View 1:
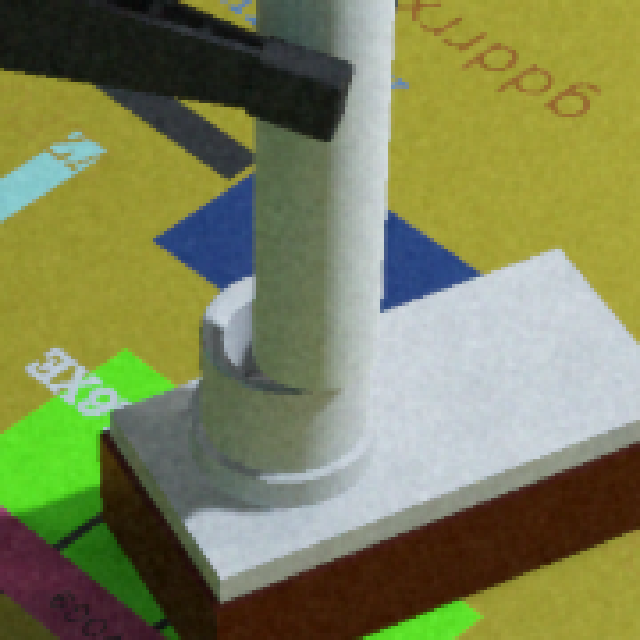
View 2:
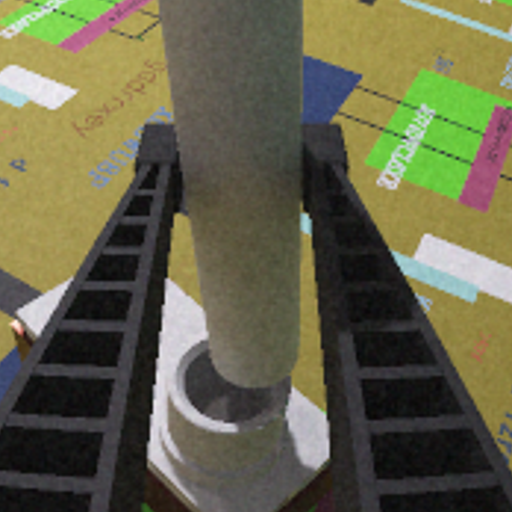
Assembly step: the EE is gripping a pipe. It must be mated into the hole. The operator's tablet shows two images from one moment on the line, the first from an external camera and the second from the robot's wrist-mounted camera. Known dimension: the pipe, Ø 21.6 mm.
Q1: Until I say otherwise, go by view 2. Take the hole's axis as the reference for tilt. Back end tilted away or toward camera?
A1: toward
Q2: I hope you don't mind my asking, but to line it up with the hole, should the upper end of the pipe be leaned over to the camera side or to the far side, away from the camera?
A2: Far side
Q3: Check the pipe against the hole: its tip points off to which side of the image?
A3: Right
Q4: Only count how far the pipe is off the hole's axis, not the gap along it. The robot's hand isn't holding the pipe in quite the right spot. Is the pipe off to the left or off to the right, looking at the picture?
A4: It's off to the right.
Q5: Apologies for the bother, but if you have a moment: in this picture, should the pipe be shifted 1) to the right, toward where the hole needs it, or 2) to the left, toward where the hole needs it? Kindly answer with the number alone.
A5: 2
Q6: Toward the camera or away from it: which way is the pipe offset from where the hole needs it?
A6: Away
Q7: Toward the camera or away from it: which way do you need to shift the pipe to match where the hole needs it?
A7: Toward
